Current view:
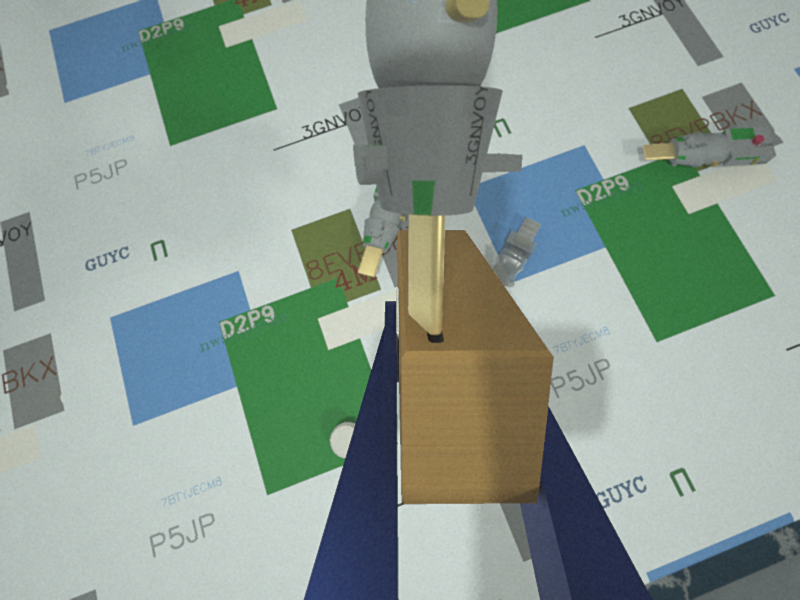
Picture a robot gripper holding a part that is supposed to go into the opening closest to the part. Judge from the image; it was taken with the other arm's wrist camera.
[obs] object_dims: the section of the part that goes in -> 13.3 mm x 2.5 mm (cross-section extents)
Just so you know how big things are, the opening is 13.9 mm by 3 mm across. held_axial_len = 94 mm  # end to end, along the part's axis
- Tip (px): (424, 322)
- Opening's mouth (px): (433, 328)
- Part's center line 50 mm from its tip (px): (429, 32)
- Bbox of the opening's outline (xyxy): [424, 316, 444, 343]
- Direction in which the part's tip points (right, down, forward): [0.00, 0.95, 0.32]
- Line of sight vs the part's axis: 68.9°
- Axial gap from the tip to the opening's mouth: 2 mm
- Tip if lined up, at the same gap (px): (434, 320)
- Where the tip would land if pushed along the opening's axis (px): (424, 331)
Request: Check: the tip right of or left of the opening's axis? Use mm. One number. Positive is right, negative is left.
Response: -2
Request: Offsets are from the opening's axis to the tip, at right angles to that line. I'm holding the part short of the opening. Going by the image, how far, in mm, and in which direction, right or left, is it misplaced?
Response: 2 mm, left
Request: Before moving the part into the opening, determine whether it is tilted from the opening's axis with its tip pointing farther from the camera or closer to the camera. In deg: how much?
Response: Closer, 0.7°
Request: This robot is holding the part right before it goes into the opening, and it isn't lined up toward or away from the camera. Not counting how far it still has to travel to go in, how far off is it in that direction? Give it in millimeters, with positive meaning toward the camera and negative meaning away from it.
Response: +1 mm
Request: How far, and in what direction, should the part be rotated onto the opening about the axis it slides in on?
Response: 18.2 degrees clockwise
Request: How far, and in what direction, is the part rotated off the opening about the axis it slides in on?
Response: 18.2 degrees counterclockwise
